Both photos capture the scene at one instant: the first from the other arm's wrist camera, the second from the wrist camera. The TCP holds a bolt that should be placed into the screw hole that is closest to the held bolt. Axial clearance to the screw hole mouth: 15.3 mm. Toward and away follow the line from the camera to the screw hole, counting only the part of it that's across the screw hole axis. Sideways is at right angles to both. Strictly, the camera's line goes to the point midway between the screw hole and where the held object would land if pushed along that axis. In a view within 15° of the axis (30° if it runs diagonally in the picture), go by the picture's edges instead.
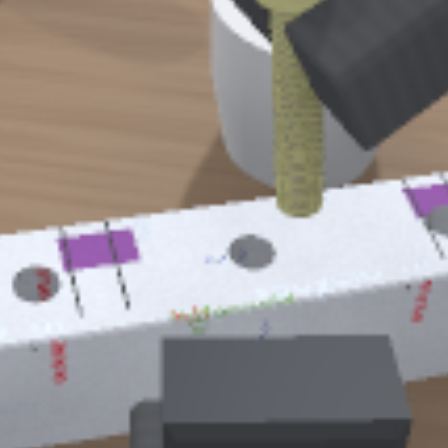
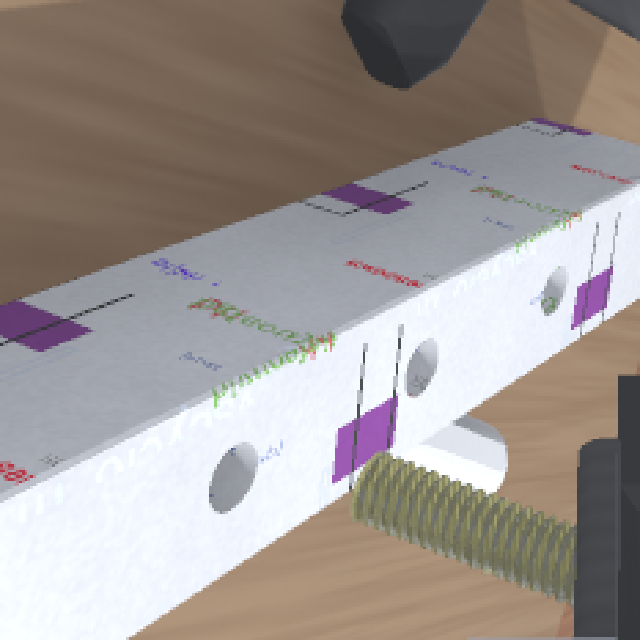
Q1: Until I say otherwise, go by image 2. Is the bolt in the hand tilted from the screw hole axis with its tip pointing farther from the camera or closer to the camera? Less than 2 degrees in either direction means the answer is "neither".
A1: closer
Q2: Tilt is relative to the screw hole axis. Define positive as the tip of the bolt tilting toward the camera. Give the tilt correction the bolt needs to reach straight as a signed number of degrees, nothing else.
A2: -7
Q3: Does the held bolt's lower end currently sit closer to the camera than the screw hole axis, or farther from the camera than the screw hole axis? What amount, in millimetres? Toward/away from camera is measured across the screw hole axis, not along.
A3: closer, 6.0 mm
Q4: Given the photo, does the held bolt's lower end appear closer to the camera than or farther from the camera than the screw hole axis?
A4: closer
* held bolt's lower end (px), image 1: [299, 202]
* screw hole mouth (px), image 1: [252, 252]
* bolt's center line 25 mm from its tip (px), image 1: [298, 34]
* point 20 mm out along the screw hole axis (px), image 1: [266, 141]
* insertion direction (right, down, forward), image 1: [-0.02, 0.71, 0.71]
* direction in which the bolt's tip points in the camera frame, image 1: [0.09, 0.72, 0.69]
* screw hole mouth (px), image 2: [233, 477]
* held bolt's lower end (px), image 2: [368, 485]
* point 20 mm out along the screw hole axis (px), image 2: [428, 561]
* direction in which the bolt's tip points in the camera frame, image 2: [-0.92, -0.28, 0.27]
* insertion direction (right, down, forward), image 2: [-0.89, -0.26, 0.38]
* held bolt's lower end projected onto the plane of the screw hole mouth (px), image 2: [216, 422]
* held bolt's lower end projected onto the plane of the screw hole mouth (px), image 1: [285, 284]
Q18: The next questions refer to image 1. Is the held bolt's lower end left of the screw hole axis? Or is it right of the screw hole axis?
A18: right
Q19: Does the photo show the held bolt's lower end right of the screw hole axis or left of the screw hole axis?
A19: right
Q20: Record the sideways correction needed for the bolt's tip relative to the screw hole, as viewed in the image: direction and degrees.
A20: Left, 7°
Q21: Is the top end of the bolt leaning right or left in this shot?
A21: Left.
